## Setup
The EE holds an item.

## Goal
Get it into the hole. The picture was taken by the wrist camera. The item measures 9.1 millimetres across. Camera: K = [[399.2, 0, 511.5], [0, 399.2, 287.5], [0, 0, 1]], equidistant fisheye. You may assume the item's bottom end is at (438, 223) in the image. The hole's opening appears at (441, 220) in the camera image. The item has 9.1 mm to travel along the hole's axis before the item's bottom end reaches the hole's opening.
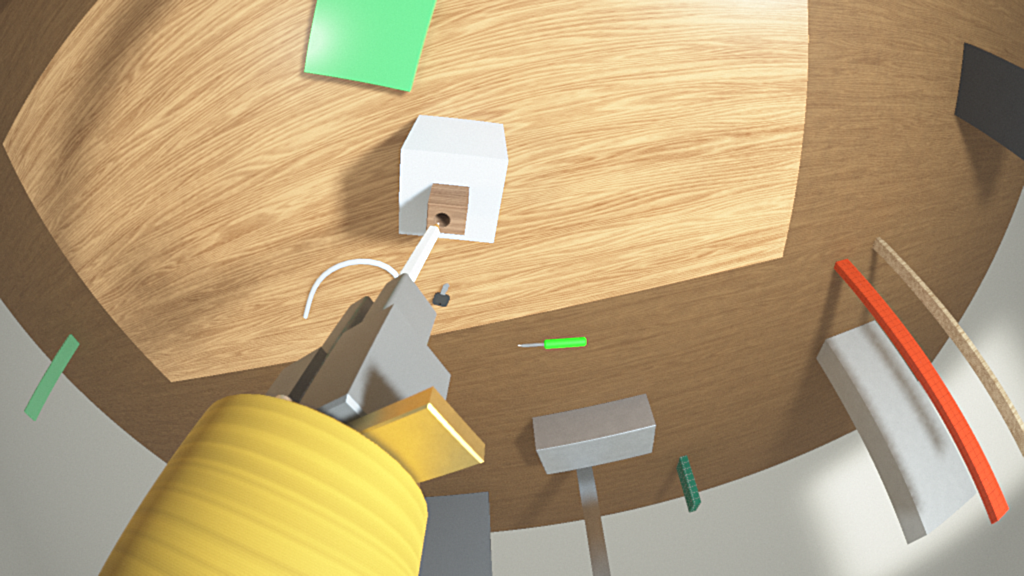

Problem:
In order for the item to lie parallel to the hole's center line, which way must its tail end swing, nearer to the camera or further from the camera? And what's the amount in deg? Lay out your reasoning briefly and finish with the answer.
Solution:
If it were straight, the item would be seen about 32° from end-on
It's seen about 19° from end-on
Its tail end leans 32 - 19 = 13° nearer to the camera, so its leading end points further from the camera
=> further, 13°

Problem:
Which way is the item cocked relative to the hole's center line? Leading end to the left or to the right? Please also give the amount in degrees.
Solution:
right, 7°

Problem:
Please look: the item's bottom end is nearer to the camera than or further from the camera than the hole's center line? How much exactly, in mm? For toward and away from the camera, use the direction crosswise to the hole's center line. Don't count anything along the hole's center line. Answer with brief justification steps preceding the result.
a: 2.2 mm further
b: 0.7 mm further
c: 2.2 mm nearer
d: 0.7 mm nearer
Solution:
Leading end at (438, 223), hole at (441, 220)
Gap along the axis ≈ 9.1 mm
Pushed straight in, it lands at (439, 217)
Its miss has a component of 2.6 px nearer to the camera
Scale that way ≈ 1.16 px/mm
Offset = 2.6 / 1.16 = 2.2 mm
=> c

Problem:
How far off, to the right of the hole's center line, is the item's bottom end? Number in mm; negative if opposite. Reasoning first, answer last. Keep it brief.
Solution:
Leading end at (438, 223), hole at (441, 220)
Gap along the axis ≈ 9.1 mm
Pushed straight in, it lands at (439, 217)
Its miss has a component of 3.1 px to the left
Scale that way ≈ 1.34 px/mm
Offset = 3.1 / 1.34 = 2.3 mm
=> -2.3

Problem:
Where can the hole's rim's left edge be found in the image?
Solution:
(433, 218)

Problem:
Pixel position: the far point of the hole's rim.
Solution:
(440, 227)

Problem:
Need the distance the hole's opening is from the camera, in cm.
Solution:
29.8 cm

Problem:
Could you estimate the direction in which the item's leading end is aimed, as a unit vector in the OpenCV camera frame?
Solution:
[0.00, -0.43, 0.90]

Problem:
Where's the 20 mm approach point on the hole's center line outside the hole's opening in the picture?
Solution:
(439, 234)

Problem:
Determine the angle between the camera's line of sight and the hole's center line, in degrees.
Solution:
31°
